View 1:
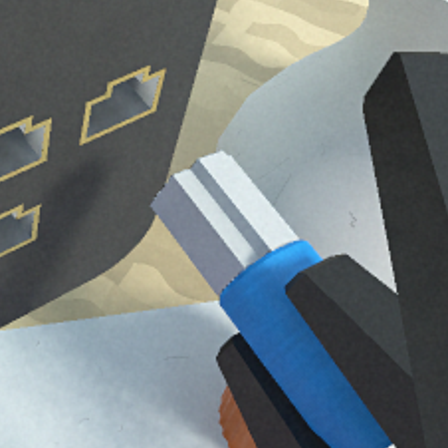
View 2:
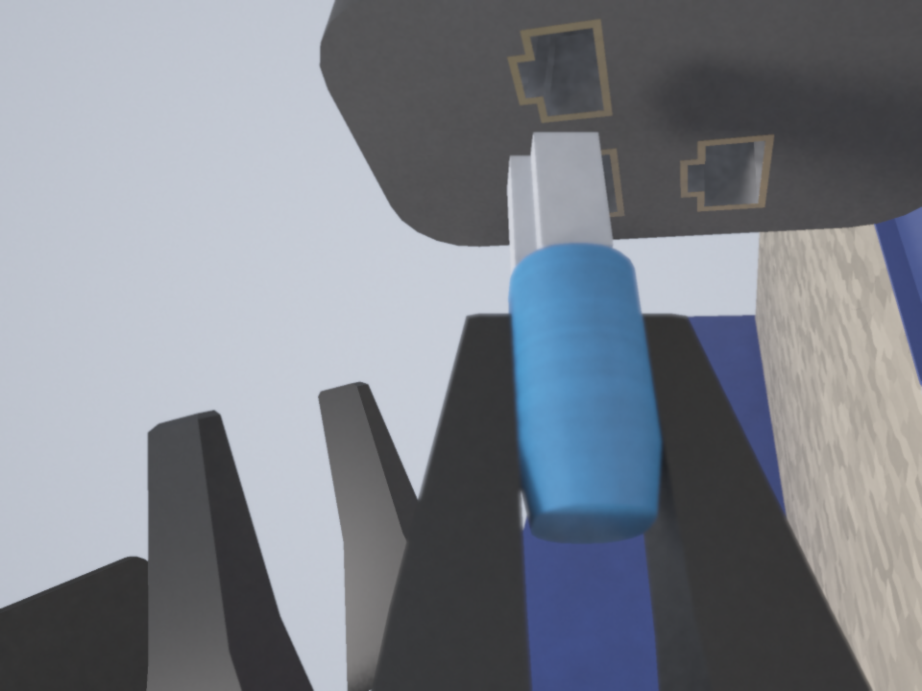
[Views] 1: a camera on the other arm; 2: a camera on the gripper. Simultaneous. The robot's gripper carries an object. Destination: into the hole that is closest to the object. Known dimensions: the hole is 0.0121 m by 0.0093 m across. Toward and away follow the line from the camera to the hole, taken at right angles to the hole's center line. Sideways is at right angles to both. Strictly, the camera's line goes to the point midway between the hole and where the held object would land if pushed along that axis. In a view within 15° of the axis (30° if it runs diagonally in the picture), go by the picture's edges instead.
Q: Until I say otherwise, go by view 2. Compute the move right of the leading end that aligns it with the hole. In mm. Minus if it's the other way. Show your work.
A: Leading end at (558, 171), hole at (568, 75)
Gap along the axis ≈ 15.1 mm
Pushed straight in, it lands at (568, 74)
Its miss has a component of 0.1 px left
Scale that way ≈ 8.44 px/mm
Offset = 0.1 / 8.44 = 0.0 mm
Answer: 0.0
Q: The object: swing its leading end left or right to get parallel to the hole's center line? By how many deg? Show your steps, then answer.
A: Leading end at (558, 171)
30 mm back along its center line: (582, 422)
If it were straight, that would be at (533, 424)
The difference has a component of 47.9 px right
At about 11.32 px/mm, that's 47.9 / 11.32 = 4.2 mm
Its rear end leans asin(4.2 / 30) = 8° that way, so its leading end points left
Answer: right, 8°
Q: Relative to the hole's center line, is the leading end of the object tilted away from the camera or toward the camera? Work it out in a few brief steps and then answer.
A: If it were straight, the object would be seen about 48° from end-on
It's seen about 47° from end-on
Its rear end leans 48 - 47 = 1° toward the camera, so its leading end points away from the camera
Answer: away
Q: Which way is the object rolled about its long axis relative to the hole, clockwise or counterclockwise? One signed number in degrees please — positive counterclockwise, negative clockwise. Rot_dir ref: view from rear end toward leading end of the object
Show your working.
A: Across its leading end, its midline runs from (518, 171) to (599, 171)
Matched to the hole, that would run from (519, 178) to (599, 163)
So it's rolled about 16° clockwise
Answer: -16
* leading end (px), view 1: (189, 178)
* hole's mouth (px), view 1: (122, 106)
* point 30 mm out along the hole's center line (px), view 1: (265, 260)
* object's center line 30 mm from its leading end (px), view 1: (340, 371)
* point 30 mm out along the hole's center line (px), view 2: (547, 284)
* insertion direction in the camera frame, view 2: [0.14, -0.87, 0.47]
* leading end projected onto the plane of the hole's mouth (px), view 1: (122, 106)
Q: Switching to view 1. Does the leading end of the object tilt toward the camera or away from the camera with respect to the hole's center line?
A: toward
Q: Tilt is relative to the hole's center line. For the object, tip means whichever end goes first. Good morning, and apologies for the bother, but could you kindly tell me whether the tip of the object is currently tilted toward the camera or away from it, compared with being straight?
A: Toward
